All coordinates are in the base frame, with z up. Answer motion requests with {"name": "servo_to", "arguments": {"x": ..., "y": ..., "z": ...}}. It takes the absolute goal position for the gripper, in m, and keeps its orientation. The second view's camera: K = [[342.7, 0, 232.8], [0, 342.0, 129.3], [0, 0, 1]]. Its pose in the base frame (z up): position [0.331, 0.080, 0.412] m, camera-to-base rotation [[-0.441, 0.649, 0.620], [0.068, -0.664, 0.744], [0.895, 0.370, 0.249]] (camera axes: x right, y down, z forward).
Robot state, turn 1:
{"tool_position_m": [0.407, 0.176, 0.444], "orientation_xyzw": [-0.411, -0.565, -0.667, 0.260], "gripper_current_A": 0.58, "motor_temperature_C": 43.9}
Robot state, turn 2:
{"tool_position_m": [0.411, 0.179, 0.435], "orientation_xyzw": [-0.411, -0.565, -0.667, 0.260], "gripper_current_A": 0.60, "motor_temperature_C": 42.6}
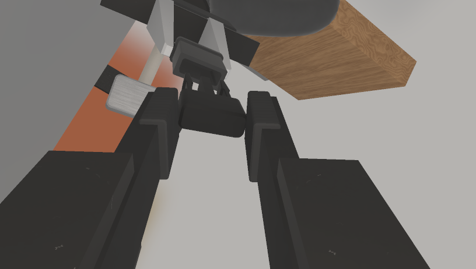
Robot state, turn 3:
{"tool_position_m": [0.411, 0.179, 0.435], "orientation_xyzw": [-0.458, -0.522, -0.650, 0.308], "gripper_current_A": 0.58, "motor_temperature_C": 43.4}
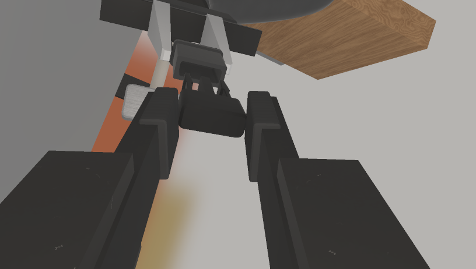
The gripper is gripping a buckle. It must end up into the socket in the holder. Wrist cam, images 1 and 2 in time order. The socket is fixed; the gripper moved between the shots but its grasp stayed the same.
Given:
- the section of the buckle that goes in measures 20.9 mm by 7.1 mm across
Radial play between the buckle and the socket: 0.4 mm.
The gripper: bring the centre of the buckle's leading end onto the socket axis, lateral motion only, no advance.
{"name": "servo_to", "arguments": {"x": 0.411, "y": 0.179, "z": 0.435}}
